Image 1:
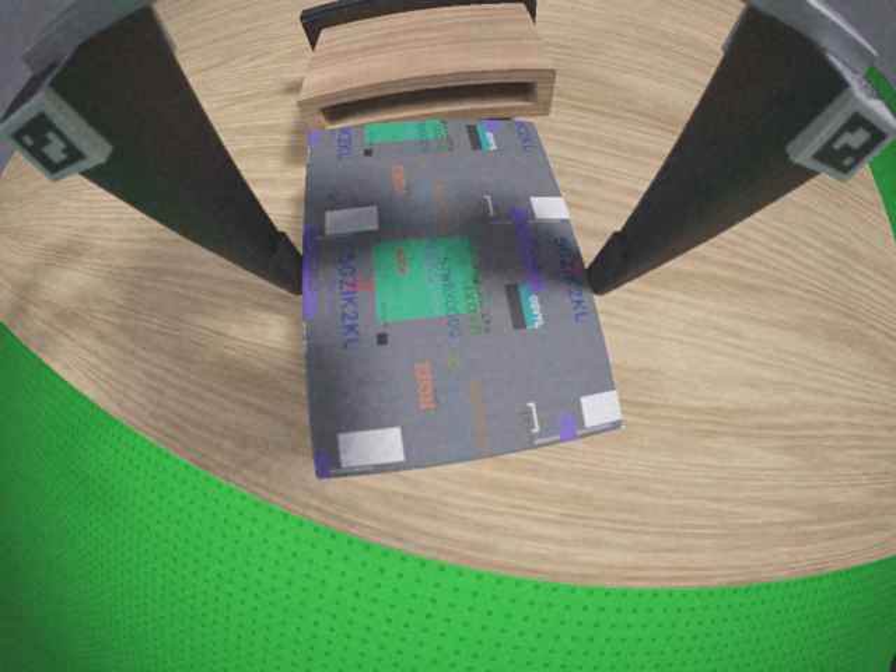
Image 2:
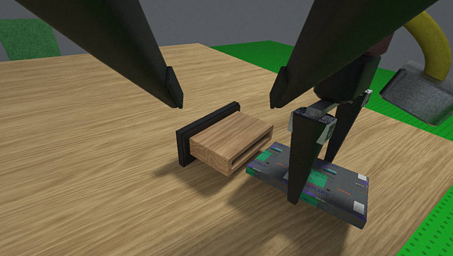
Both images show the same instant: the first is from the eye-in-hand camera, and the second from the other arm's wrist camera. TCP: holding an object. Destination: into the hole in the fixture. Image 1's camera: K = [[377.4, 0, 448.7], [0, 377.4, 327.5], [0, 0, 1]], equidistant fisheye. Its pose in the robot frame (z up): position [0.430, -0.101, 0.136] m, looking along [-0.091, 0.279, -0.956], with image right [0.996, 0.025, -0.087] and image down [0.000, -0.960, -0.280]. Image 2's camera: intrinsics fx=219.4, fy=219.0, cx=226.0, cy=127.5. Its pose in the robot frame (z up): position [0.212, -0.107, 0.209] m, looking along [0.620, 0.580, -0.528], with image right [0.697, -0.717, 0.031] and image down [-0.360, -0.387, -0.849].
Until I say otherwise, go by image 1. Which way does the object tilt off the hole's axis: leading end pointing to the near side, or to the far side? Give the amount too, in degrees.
0°

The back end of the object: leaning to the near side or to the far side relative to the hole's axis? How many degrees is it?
0°

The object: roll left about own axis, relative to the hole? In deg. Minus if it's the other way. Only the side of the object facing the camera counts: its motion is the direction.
-11

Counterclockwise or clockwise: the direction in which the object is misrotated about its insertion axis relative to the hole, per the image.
clockwise

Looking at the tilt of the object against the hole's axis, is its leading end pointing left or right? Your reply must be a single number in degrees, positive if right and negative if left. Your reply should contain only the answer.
-5

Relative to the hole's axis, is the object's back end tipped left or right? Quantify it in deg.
right, 5°

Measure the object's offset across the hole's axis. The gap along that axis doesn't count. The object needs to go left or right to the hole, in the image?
Right

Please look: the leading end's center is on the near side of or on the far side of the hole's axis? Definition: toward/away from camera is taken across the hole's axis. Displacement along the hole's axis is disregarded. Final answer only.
far side

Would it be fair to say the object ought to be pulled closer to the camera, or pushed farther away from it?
pulled

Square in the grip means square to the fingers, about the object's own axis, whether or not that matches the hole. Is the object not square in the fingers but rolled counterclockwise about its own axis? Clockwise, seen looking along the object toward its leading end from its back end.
no

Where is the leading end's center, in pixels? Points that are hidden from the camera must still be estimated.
[424, 129]

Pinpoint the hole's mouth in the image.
[426, 101]

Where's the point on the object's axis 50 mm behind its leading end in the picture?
[442, 233]

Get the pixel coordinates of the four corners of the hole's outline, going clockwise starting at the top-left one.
[319, 110], [536, 83], [533, 103], [327, 128]

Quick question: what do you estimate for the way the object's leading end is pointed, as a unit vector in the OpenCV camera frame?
[-0.15, -0.95, 0.28]

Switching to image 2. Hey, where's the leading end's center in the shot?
[262, 155]

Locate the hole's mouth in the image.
[252, 148]

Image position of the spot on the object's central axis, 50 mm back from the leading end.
[299, 171]

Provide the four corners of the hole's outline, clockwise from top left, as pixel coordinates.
[232, 161], [270, 131], [269, 137], [231, 169]

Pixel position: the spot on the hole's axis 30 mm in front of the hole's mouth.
[272, 157]

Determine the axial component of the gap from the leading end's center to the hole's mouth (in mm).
15.5 mm

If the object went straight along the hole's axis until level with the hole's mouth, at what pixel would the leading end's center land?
[252, 150]

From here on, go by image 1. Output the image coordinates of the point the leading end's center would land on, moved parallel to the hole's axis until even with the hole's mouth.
[423, 105]

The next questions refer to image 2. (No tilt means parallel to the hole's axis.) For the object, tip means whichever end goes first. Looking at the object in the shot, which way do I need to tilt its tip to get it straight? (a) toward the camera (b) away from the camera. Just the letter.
b

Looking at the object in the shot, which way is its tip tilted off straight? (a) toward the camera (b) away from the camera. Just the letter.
a
